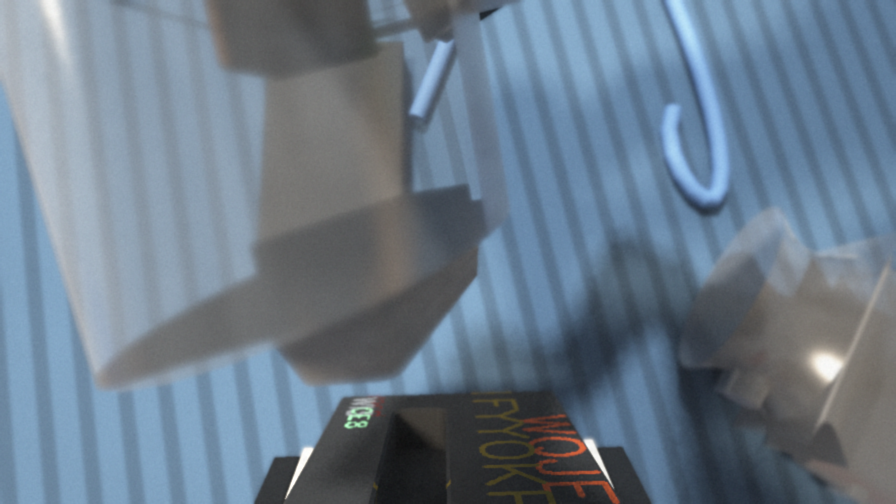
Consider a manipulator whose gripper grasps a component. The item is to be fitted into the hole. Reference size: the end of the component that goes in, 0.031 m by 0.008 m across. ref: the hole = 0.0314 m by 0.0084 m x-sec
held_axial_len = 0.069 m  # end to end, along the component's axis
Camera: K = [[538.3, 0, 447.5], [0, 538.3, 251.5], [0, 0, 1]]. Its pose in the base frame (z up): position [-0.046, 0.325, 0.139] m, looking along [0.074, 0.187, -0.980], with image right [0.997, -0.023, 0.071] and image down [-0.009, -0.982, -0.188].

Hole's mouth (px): (415, 449)
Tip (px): (411, 315)
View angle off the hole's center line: 66 degrees
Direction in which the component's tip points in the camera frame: [0.18, 0.97, 0.17]
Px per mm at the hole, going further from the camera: 3.1
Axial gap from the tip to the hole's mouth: 23.4 mm
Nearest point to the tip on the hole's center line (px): (410, 281)
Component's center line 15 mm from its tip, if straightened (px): (405, 143)

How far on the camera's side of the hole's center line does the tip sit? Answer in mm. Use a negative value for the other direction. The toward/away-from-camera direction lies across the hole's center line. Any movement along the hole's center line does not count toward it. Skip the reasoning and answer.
+25.1

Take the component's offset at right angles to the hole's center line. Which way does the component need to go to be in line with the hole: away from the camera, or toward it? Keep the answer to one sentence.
It needs to go away from the camera.

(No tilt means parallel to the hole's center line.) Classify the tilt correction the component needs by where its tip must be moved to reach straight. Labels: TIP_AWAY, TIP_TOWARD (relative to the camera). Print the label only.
TIP_TOWARD

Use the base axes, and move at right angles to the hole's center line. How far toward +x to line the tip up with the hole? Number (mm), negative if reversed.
+0.1

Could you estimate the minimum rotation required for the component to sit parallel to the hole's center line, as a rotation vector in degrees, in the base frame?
[-5, 2, -9]

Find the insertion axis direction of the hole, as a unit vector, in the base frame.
[0.02, -0.97, -0.25]

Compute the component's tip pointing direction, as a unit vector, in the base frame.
[0.18, -0.93, -0.33]

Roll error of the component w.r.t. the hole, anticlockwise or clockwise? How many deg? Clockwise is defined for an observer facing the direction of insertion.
16 degrees clockwise

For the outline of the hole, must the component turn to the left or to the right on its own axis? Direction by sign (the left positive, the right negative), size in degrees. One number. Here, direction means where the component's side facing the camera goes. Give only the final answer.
-16

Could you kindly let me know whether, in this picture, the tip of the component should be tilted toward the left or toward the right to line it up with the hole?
The tip should be tilted toward the left.

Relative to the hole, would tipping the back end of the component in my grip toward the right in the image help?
Yes

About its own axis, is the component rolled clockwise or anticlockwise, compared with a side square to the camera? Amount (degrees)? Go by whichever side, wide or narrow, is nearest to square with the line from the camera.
21 degrees clockwise
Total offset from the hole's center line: 25.1 mm
